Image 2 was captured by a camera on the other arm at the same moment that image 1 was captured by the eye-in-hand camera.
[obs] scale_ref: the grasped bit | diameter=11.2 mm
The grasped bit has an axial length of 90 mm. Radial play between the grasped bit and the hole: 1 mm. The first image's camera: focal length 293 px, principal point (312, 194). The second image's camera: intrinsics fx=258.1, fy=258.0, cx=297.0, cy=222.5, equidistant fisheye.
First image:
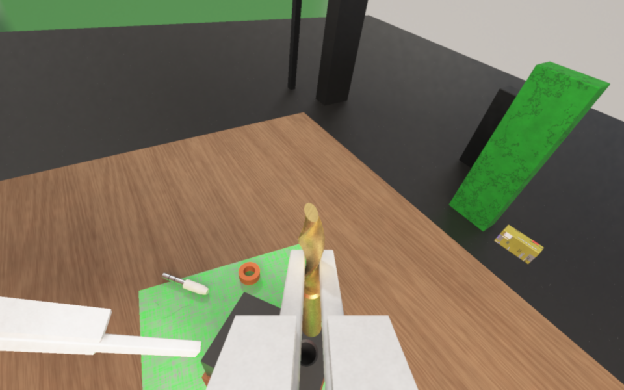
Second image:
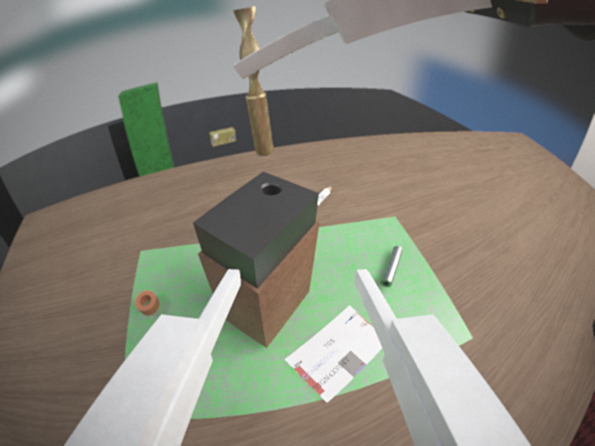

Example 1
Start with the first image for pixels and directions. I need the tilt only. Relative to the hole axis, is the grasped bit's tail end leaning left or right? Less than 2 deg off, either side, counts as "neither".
left
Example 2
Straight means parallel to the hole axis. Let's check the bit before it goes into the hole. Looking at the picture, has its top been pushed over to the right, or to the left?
Left
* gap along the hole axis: 27.7 mm
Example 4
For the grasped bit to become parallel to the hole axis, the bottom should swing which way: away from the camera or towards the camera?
away
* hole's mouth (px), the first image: (306, 352)
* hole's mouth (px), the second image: (271, 188)
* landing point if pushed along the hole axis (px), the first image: (306, 345)
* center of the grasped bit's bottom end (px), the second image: (264, 152)
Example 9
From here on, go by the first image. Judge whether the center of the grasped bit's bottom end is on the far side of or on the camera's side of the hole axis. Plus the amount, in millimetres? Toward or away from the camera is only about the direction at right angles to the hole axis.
4.0 mm to the far side
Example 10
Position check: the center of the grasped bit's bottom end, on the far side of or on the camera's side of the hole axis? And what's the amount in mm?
4.0 mm to the far side
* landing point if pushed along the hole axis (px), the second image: (265, 187)
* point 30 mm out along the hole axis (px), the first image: (311, 333)
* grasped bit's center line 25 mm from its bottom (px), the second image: (259, 117)
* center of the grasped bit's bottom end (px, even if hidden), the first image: (311, 328)
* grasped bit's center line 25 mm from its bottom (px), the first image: (311, 304)
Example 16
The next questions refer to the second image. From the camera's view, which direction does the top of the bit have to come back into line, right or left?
Right
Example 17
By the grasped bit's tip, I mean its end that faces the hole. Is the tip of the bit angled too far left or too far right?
Too far right
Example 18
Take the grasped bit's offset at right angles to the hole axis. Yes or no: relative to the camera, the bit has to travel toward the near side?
Yes
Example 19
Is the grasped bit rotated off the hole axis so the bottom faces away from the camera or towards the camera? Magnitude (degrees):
5 deg away
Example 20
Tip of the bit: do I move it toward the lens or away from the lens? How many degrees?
Toward the lens, 5°
